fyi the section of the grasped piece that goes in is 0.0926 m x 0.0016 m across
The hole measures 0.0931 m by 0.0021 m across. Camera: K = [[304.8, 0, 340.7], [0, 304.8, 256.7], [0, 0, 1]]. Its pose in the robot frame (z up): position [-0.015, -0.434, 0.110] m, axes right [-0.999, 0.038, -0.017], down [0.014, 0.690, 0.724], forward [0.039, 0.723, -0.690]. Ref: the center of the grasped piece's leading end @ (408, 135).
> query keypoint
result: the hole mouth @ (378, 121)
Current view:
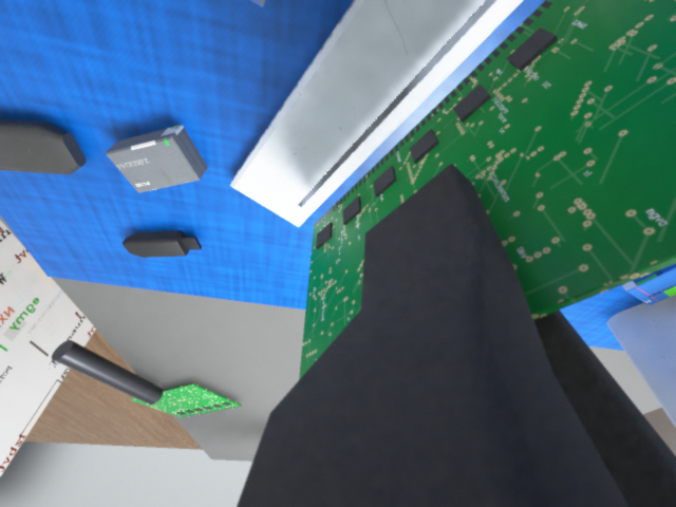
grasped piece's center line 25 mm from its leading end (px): (423, 183)
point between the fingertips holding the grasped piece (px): (430, 224)
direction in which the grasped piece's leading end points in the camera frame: [0.00, -0.74, 0.68]
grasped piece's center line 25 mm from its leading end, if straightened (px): (422, 181)
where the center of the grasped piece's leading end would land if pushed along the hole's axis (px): (402, 117)
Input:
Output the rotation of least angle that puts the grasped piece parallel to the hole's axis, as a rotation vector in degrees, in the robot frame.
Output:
[1, 1, 0]
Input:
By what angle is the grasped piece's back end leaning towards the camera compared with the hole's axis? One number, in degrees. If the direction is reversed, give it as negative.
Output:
-1
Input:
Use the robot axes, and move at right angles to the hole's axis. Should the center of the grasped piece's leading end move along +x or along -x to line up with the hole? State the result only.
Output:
+x
